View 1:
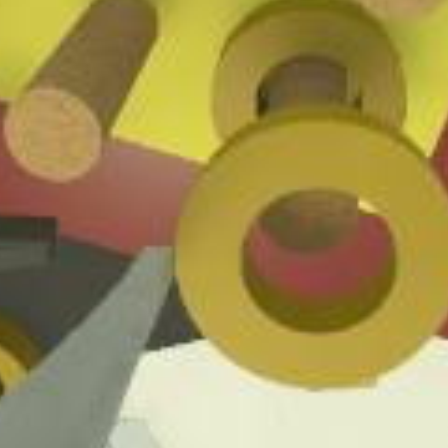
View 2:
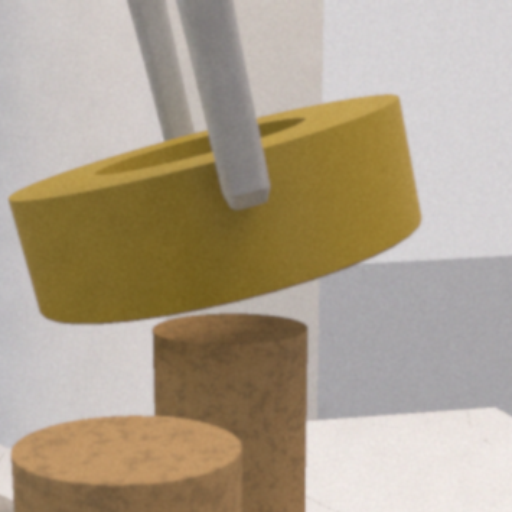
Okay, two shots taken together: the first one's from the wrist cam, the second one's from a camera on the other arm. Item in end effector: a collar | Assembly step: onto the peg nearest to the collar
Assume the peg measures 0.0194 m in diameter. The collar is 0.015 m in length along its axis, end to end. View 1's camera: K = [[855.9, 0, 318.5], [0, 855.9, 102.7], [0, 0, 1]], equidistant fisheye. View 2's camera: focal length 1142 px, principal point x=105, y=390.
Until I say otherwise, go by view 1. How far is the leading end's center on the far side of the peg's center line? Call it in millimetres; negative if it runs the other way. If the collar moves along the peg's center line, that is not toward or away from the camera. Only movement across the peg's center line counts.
-0.1
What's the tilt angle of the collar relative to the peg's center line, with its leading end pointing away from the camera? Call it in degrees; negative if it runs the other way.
+13
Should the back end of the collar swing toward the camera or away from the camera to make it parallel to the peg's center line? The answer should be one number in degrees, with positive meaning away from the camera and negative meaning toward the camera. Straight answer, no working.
+13
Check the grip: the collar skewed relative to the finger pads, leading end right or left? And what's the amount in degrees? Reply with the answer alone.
0°
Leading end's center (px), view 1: x=318, y=233
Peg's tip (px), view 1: x=307, y=212
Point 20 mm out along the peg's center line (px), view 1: x=306, y=272
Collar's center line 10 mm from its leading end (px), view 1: x=318, y=253
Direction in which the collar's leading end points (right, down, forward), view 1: [0.00, -0.19, 0.98]
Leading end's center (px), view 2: x=225, y=262
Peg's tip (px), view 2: x=229, y=327
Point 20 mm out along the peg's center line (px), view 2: x=229, y=164
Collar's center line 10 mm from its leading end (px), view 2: x=207, y=184
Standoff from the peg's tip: 7.8 mm
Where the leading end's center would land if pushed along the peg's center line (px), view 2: x=226, y=324
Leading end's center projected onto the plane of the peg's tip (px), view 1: x=318, y=211
